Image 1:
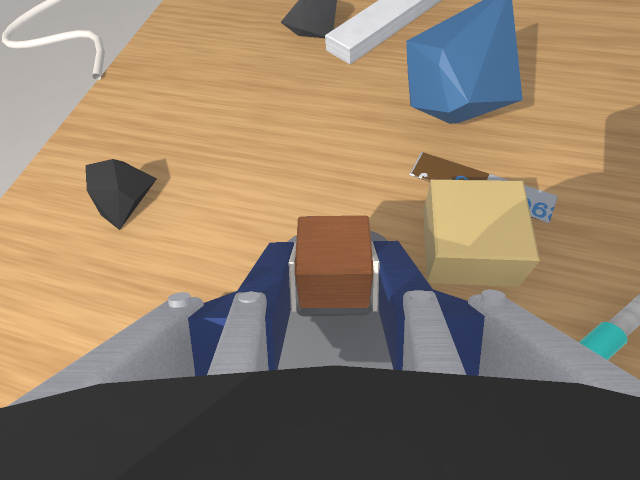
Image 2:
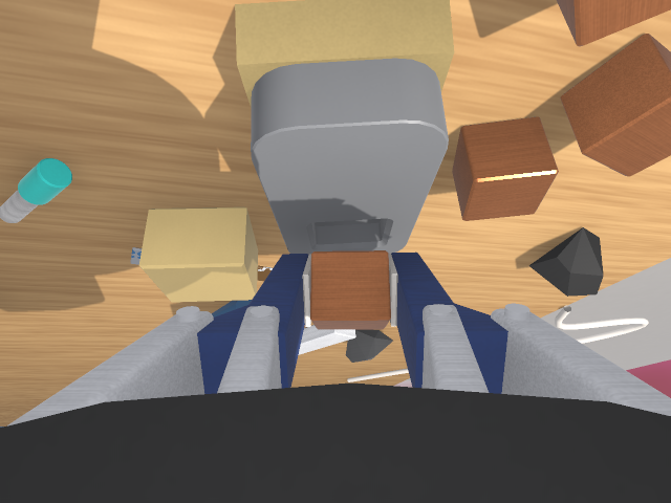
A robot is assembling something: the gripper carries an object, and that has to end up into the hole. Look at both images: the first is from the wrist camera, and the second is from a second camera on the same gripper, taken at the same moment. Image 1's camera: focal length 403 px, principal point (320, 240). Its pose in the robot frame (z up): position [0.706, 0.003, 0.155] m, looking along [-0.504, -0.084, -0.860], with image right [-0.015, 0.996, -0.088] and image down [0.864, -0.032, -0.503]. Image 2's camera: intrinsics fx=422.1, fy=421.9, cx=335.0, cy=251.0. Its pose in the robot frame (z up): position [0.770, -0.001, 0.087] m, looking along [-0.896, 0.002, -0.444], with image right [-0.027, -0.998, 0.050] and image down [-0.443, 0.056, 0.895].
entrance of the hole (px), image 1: (334, 282)
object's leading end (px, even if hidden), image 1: (334, 279)
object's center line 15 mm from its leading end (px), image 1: (333, 252)
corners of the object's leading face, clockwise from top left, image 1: (303, 255), (363, 254), (367, 307), (301, 307)
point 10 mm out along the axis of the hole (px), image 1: (332, 267)
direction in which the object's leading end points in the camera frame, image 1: [0.03, 0.64, 0.77]
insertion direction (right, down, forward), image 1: [0.09, 0.62, 0.78]
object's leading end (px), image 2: (349, 260)
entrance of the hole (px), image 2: (349, 235)
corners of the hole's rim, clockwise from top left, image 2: (311, 224), (388, 220), (382, 245), (316, 249)
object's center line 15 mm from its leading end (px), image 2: (350, 308)
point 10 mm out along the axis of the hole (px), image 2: (351, 264)
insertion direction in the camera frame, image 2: [-0.05, -0.95, 0.31]
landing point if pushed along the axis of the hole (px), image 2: (347, 230)
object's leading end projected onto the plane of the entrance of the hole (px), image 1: (335, 295)

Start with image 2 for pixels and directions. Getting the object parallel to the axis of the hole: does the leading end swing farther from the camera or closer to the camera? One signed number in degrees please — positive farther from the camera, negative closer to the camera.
1

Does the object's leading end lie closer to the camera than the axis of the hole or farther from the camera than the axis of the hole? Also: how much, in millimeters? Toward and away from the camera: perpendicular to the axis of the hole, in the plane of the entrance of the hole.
5.5 mm closer

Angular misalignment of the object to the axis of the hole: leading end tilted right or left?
right

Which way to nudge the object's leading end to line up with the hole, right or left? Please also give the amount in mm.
0.4 mm right

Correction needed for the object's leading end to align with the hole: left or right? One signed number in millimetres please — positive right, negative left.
0.4

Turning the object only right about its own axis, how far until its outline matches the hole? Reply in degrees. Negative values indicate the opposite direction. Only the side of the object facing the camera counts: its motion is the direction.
1

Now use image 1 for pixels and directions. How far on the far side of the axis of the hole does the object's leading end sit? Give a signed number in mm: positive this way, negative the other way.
-5.5

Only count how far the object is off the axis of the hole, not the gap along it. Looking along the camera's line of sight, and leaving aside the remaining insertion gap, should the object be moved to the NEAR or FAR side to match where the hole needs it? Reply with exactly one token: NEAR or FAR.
FAR
